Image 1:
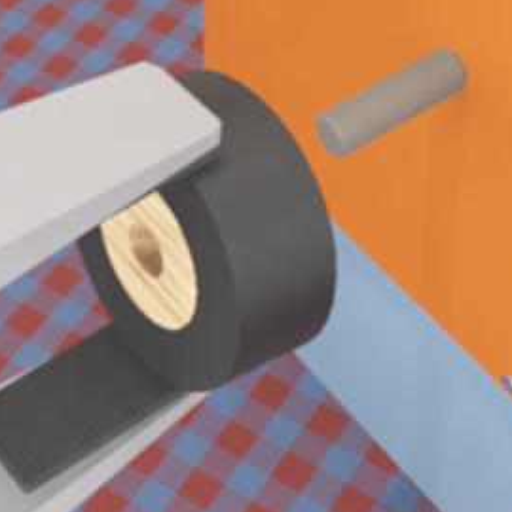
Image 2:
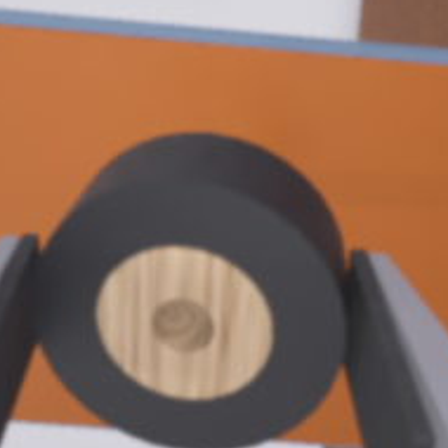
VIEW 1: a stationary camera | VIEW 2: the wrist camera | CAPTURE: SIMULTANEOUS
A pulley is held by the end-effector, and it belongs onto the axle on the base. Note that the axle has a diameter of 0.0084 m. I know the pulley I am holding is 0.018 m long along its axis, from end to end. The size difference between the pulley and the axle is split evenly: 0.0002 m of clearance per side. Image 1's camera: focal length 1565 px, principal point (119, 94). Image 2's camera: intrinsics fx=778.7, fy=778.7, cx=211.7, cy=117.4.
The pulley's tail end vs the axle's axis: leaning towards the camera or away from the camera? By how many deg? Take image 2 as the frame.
1 deg towards

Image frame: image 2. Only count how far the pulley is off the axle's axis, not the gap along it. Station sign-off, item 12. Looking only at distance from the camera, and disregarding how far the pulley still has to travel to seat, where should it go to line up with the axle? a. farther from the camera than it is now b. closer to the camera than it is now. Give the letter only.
a

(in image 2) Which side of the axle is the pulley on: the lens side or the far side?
the lens side

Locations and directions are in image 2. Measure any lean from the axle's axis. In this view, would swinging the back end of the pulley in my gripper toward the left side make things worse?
Yes

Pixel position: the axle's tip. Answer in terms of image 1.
(328, 137)

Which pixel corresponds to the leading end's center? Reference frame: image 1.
(243, 207)

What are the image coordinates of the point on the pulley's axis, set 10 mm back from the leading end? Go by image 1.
(190, 230)

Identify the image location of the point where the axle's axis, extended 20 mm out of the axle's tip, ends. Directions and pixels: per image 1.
(233, 190)

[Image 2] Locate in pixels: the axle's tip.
(271, 248)

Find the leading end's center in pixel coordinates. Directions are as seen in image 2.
(205, 259)

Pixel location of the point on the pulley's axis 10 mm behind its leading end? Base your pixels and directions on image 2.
(194, 294)

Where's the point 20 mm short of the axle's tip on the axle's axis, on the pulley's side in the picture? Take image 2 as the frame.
(278, 306)

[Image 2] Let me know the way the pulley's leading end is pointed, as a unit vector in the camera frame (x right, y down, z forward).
[0.16, -0.34, 0.93]

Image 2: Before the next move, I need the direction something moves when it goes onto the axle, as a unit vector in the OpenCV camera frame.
[0.01, -0.36, 0.93]

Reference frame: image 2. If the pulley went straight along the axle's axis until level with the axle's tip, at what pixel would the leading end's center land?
(207, 183)

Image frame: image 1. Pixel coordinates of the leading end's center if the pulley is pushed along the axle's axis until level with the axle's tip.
(386, 126)

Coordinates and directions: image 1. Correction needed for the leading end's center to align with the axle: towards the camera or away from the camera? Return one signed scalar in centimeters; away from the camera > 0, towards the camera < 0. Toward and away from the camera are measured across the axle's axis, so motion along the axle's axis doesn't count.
1.91

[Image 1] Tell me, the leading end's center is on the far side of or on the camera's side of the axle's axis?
camera's side
